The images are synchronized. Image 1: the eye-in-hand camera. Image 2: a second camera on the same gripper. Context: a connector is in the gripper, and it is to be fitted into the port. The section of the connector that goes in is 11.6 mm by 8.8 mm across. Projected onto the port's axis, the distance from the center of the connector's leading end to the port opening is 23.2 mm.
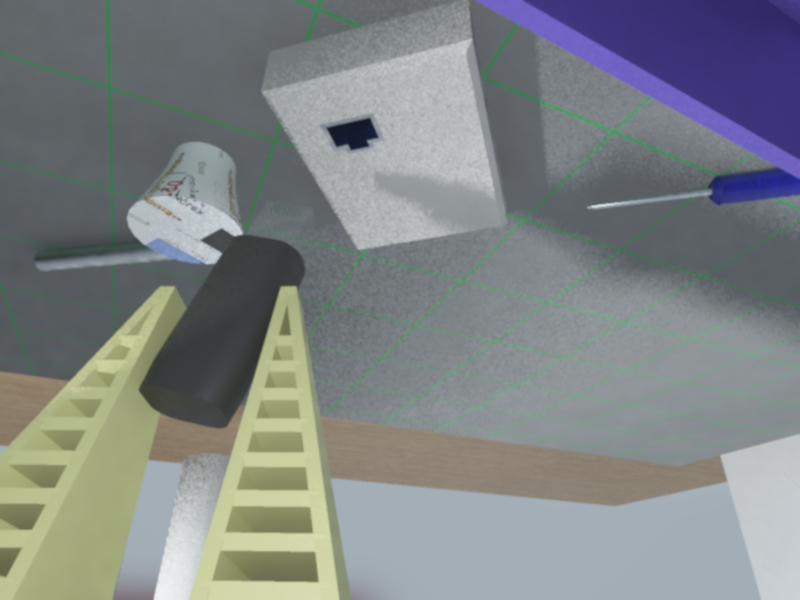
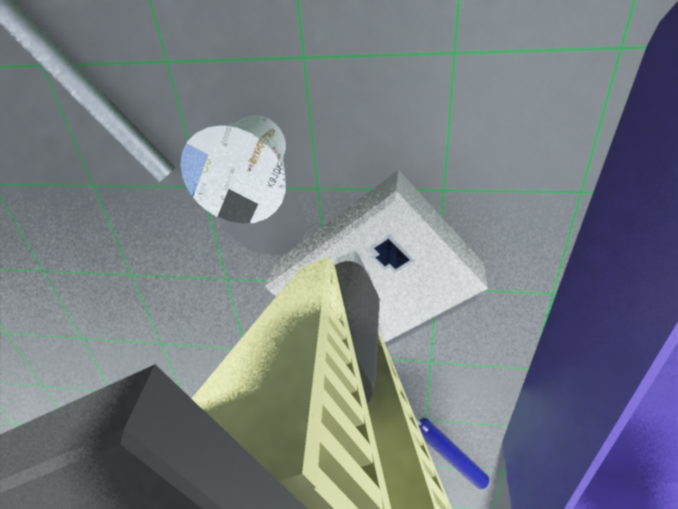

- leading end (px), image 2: (354, 270)
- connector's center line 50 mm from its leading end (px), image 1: (195, 386)
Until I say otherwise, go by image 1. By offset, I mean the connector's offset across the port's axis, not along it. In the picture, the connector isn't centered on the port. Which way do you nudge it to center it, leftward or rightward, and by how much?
Rightward, 12.6 mm
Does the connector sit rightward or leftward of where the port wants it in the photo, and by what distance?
Leftward, 12.6 mm
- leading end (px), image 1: (292, 214)
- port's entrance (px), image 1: (352, 132)
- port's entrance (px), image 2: (392, 254)
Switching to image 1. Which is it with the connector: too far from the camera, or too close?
Too far from the camera, 7.2 mm.
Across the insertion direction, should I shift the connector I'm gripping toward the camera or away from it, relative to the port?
I should shift it toward the camera.
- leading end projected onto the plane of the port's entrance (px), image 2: (363, 227)
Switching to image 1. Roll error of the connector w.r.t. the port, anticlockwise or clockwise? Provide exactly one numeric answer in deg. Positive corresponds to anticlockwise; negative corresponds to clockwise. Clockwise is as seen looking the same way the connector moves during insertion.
-14.6
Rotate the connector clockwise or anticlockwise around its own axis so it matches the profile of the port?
anticlockwise
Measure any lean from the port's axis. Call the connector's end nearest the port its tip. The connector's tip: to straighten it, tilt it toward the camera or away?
Toward, by 6.8°.
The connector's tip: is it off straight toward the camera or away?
Away, by 6.8°.
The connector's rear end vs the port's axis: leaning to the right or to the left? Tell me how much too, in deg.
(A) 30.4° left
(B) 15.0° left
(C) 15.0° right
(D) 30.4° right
B
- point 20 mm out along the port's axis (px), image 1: (348, 191)
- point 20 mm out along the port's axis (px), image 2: (388, 291)
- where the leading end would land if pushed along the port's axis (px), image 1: (302, 145)
